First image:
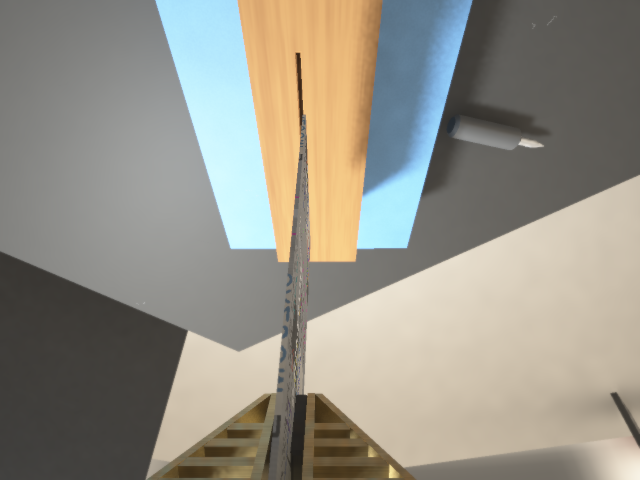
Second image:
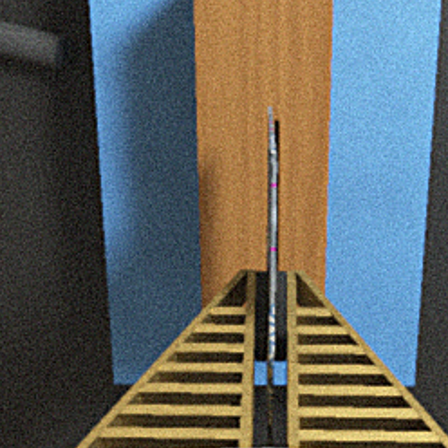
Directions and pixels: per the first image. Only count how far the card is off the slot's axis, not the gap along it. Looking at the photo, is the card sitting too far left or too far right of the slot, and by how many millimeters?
Too far right, 2.9 mm

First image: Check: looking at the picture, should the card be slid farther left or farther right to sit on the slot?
Farther left

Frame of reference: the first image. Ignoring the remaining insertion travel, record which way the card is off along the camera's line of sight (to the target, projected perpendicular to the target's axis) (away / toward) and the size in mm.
Away, 6.9 mm
